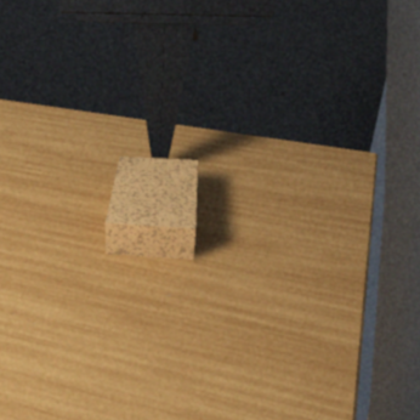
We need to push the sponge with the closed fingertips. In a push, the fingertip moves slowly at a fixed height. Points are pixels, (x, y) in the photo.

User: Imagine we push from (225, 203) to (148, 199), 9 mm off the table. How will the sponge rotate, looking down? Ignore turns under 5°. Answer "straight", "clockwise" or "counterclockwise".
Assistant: counterclockwise
